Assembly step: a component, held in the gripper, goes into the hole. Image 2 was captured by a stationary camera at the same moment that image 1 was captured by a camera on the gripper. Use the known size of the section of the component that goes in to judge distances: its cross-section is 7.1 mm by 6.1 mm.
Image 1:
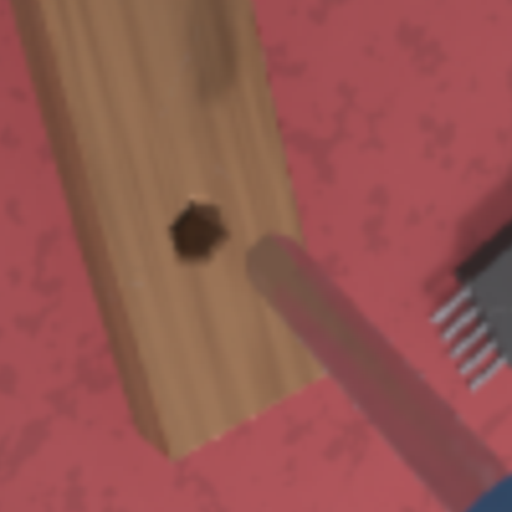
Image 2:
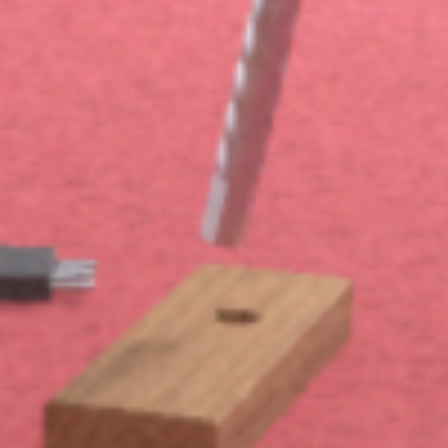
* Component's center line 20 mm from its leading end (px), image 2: x=251, y=114
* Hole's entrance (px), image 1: x=199, y=230
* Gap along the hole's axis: 11.1 mm
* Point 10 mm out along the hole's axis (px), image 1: x=243, y=258
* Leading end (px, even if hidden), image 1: x=269, y=257

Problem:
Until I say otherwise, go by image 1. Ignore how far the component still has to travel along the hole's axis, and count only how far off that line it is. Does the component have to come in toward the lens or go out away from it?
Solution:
in

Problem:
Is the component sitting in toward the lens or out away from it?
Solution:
out
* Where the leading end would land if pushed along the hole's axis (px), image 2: x=219, y=313

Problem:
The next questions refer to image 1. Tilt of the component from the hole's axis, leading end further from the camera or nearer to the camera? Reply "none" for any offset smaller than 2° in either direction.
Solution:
Further

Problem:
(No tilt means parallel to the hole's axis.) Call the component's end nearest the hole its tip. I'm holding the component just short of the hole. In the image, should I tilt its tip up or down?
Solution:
Down
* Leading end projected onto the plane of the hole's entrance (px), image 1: x=220, y=227
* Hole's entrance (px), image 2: x=235, y=316
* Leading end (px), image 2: x=221, y=241
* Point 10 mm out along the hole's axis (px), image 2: x=237, y=252
